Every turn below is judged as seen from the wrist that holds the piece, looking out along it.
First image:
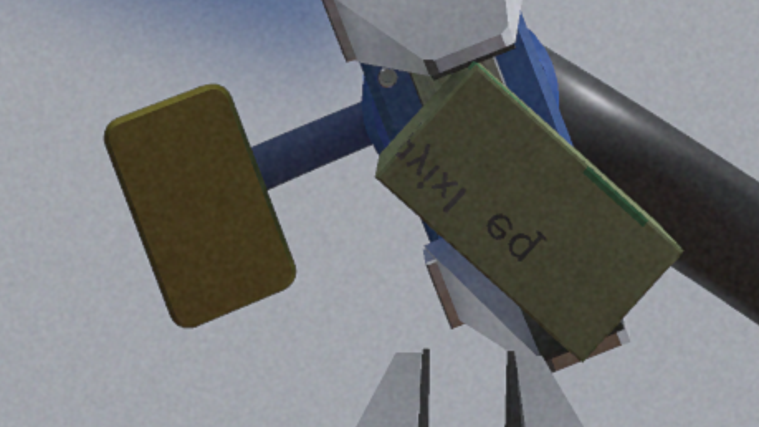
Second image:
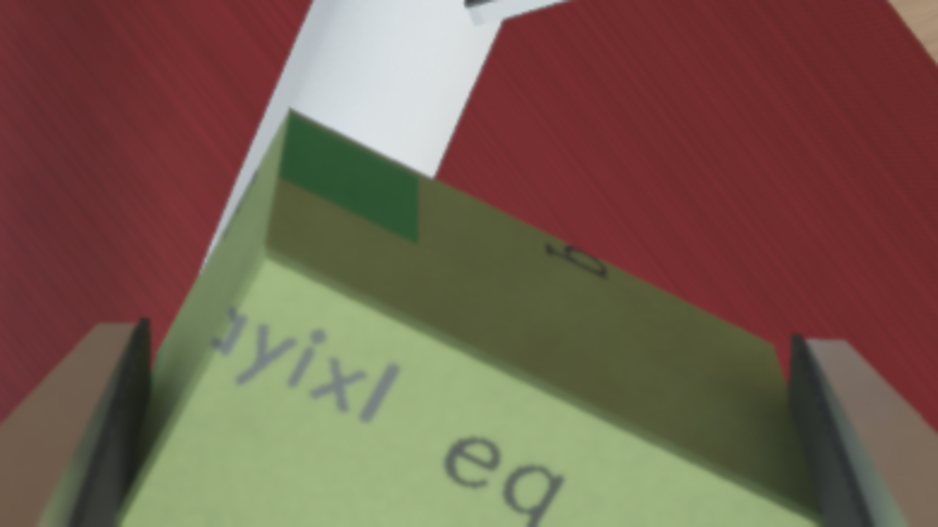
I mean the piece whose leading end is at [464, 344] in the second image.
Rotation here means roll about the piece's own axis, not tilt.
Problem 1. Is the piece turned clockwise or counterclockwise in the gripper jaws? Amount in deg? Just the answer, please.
clockwise, 27°
